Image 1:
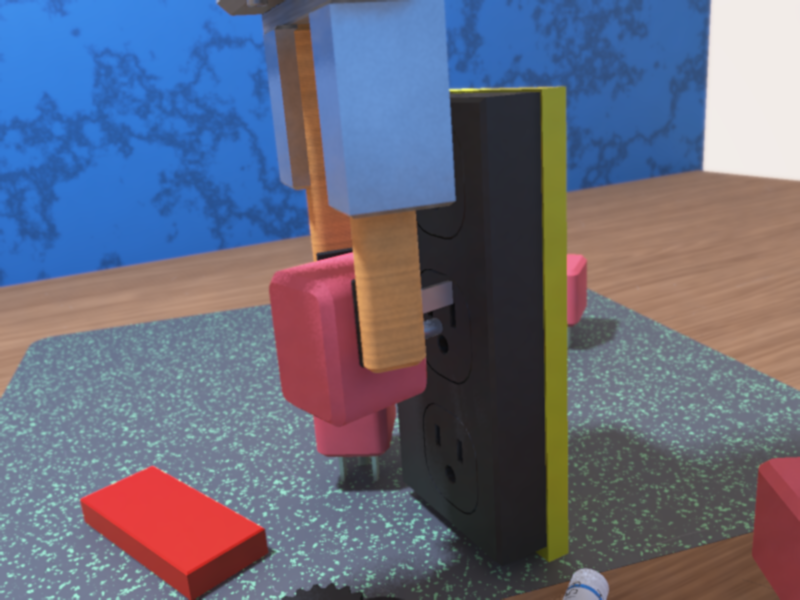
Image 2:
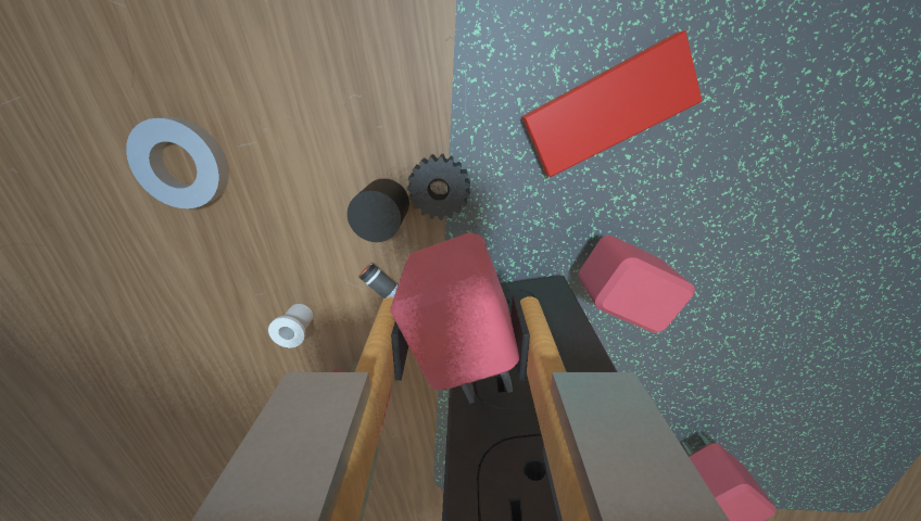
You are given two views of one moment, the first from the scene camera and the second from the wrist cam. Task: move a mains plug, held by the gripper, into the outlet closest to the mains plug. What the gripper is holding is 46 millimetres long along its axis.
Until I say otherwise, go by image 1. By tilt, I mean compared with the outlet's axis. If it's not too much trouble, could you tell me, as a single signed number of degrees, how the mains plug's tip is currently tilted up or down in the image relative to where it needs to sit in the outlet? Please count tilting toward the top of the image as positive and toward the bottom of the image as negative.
+4°

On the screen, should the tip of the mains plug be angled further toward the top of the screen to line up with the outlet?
No

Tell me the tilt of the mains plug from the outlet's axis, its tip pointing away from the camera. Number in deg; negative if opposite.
10

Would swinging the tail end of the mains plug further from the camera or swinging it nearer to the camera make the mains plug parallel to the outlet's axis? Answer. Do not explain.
Further

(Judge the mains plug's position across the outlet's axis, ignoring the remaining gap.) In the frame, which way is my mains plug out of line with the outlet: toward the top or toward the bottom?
top

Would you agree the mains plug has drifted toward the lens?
Yes

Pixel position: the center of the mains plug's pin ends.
(436, 305)

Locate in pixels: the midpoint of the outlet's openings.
(441, 326)

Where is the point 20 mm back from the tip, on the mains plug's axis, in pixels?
(381, 323)

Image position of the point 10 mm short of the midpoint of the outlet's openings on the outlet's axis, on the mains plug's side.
(413, 333)

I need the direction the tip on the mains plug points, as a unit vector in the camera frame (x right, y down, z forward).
[0.76, -0.24, 0.61]

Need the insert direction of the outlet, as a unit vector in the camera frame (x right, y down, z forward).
[0.87, -0.20, 0.45]

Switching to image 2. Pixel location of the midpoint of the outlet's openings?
(516, 371)

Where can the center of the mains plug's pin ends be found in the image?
(489, 379)

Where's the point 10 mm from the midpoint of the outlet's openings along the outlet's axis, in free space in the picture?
(513, 349)

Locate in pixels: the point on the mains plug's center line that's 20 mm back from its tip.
(469, 333)

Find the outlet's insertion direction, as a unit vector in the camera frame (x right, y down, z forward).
[0.16, 0.90, 0.40]

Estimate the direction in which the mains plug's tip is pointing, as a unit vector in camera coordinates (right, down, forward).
[0.35, 0.86, 0.38]

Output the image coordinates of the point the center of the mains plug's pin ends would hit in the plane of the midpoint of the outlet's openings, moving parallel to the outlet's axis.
(492, 395)

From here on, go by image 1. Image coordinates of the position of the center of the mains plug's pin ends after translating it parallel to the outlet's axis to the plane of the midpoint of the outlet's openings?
(457, 300)
